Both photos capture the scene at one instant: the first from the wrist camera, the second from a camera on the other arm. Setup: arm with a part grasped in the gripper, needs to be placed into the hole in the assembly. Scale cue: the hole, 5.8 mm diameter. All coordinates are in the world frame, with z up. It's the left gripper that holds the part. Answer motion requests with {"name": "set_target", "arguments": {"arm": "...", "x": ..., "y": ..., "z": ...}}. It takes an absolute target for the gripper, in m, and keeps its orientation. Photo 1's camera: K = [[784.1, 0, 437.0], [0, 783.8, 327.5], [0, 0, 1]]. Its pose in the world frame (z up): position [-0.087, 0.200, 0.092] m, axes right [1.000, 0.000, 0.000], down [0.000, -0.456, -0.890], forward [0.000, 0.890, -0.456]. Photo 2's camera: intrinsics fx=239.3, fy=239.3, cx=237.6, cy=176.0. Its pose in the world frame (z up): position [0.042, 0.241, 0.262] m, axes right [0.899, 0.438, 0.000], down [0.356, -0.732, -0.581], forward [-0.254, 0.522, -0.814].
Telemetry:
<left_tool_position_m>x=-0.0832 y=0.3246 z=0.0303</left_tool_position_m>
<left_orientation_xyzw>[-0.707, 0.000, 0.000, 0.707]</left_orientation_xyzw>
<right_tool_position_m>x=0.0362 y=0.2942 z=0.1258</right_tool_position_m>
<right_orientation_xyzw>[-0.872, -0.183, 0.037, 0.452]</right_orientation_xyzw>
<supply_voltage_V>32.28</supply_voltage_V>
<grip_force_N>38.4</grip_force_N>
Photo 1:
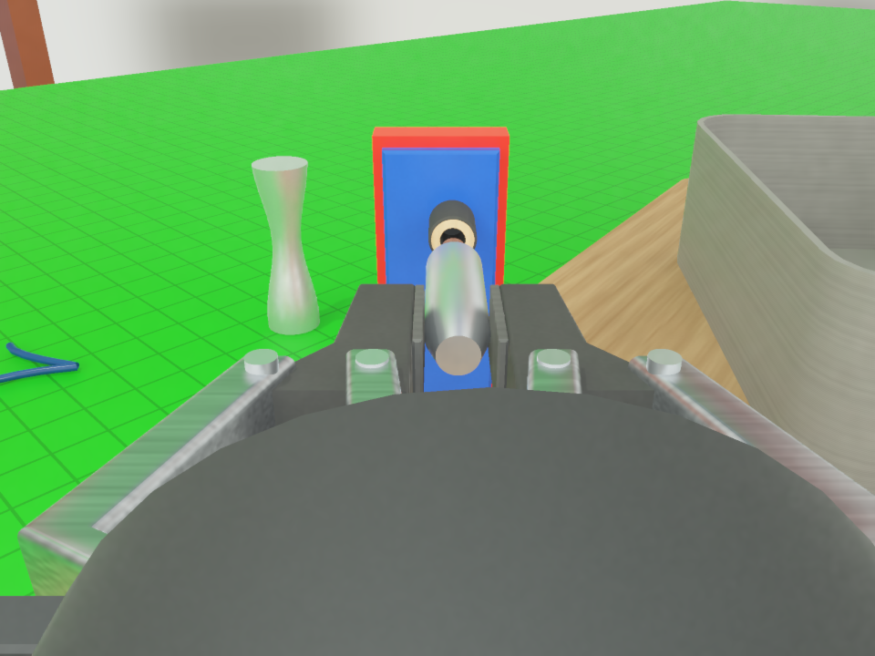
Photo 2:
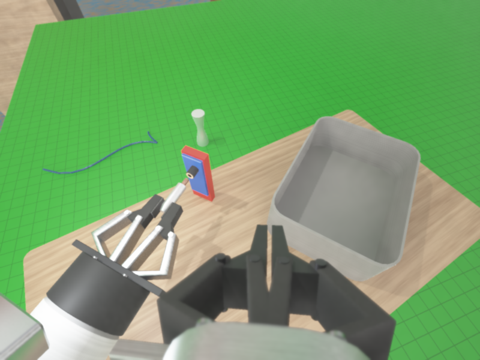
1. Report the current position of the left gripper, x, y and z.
x=-0.0832 y=0.3246 z=0.0303

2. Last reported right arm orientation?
[-0.872, -0.183, 0.037, 0.452]
